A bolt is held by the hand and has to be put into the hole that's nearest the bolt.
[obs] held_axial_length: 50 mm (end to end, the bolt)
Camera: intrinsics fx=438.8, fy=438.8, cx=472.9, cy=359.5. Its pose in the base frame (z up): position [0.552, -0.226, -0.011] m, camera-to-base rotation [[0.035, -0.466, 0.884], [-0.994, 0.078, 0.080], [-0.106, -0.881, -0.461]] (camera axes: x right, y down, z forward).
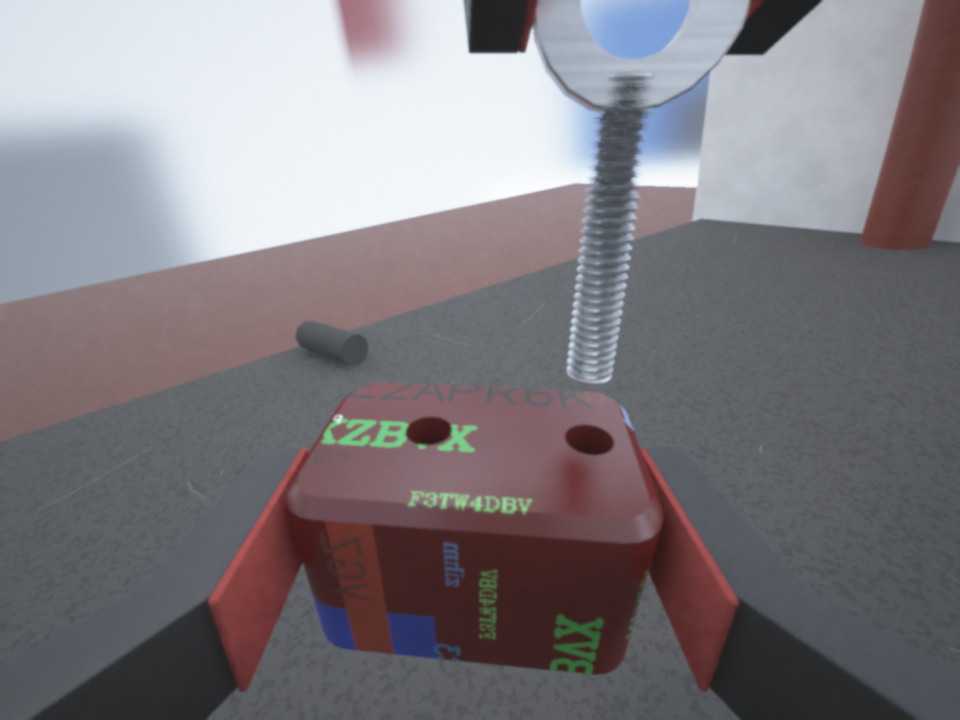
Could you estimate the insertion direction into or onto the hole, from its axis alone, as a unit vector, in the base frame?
[0.01, 0.10, -1.00]
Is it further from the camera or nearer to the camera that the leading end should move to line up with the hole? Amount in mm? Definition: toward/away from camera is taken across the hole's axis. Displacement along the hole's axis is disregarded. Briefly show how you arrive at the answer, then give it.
Leading end at [588, 374], hole at [589, 439]
Gap along the axis ≈ 7.8 mm
Pushed straight in, it lands at [582, 422]
Its miss has a component of 15.0 px further from the camera
Scale that way ≈ 4.37 px/mm
Offset = 15.0 / 4.37 = 3.4 mm
=> 3.4 mm nearer
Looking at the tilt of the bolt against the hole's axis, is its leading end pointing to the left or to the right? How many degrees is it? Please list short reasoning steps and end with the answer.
Leading end at [588, 374]
30 mm back along its center line: [622, 114]
If it were straight, that would be at [624, 113]
The difference has a component of 2.1 px to the left
At about 10.39 px/mm, that's 2.1 / 10.39 = 0.2 mm
Its rear end leans asin(0.2 / 30) = 0° that way
=> 0°
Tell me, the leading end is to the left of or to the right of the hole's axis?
Left
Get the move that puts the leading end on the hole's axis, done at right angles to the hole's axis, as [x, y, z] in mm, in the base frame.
[-3.6, -0.2, -0.1]
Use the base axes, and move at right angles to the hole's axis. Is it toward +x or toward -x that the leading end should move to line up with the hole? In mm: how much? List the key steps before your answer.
Move to the right ≈ 1.2 mm, along [-0.27, -0.96, -0.10]
Move further from the camera ≈ -3.4 mm, along [0.96, -0.26, -0.02]
x: 1.2 × -0.27 + -3.4 × 0.96 = -3.6 mm
=> 3.6 mm -x
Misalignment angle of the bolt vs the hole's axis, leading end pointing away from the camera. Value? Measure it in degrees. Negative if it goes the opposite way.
-3
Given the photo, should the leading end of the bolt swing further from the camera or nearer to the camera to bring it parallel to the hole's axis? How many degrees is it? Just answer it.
3° further
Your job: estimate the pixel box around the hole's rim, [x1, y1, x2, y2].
[564, 424, 614, 455]
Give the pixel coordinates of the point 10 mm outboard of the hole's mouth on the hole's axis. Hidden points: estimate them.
[598, 374]
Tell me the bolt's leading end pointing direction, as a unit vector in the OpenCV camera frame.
[0.00, 0.90, 0.44]
